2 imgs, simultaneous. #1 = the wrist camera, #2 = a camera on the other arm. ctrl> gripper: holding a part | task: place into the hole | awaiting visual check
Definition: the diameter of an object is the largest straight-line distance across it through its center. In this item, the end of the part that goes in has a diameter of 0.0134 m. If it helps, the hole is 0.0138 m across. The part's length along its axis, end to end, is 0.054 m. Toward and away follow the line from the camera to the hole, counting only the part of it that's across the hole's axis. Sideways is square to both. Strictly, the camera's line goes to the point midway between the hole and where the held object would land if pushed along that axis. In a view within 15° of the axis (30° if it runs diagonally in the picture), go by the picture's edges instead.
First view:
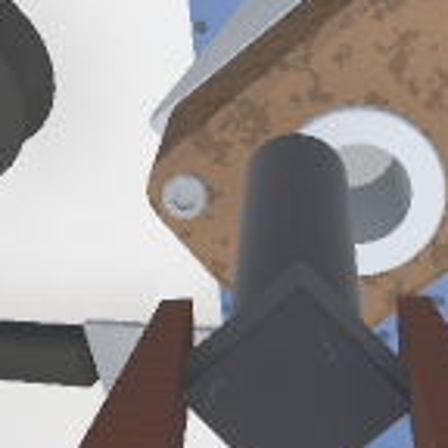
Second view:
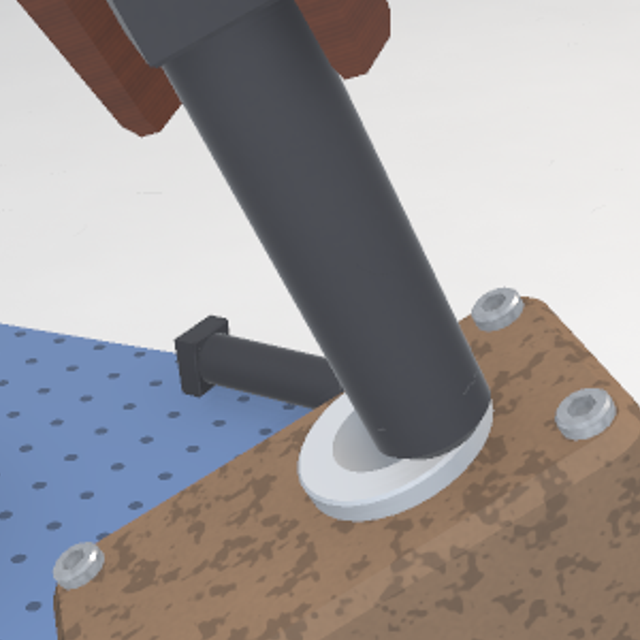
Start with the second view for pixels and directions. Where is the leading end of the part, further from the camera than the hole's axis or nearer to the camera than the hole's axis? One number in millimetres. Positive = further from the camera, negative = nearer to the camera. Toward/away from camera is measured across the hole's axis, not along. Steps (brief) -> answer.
The second view: tip at x=439, y=429, hole at x=387, y=426
The first view: tip at x=295, y=176, hole at x=359, y=194
Let g be the gap along the axis, d the offset away from the second view's camera, and s the offset to the right in the second view
s ≈ 4.6 mm
In the second view it looks -3.1 mm out along the axis: 0.83 g + 0.55 d - 0.01 s = -3.1
In the first view it looks -3.6 mm out along the axis: 0.33 g + 0.82 d + 0.47 s = -3.6
Solving: g = 1.3 mm, d = -7.6 mm
=> -7.6
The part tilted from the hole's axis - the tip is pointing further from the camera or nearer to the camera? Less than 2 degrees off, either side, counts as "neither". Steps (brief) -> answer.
If it were straight, the part would be seen about 55° from end-on
It's seen about 58° from end-on
Its tail end leans 58 - 55 = 3° further from the camera, so its tip points nearer to the camera
=> Nearer
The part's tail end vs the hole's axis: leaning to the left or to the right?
Right
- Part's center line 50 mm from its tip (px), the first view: x=295, y=378
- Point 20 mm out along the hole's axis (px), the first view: x=369, y=249
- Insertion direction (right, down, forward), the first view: [0.01, -0.17, 0.99]
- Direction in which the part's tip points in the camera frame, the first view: [0.02, -0.23, 0.97]
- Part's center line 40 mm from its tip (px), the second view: x=260, y=87
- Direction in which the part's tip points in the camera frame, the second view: [0.38, 0.71, 0.59]
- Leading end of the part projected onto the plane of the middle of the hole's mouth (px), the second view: x=444, y=438
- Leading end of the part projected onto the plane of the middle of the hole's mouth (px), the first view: x=295, y=173
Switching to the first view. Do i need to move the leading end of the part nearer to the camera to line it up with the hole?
No
